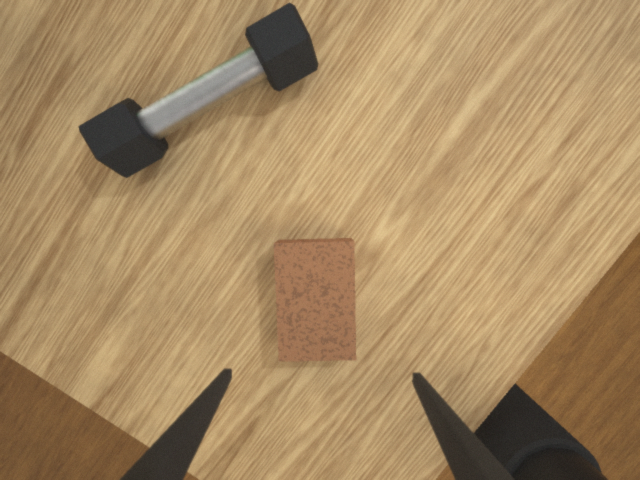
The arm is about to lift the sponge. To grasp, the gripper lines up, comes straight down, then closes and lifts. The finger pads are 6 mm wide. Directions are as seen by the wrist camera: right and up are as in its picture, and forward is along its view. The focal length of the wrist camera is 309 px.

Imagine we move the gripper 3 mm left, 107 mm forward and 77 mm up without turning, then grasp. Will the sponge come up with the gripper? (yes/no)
no
